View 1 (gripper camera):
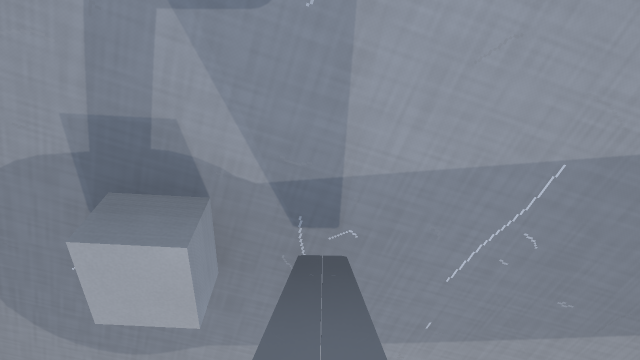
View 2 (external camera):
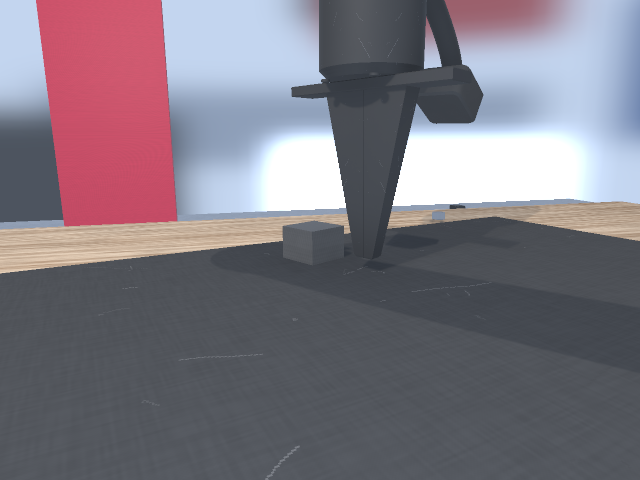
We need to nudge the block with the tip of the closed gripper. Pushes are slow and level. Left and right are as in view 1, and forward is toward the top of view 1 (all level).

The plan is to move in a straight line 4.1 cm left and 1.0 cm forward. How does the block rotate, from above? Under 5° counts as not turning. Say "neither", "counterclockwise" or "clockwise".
counterclockwise

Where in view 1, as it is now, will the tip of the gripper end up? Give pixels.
(177, 234)

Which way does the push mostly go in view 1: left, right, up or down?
left

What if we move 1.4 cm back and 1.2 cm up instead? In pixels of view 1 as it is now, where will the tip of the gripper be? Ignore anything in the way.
(321, 330)
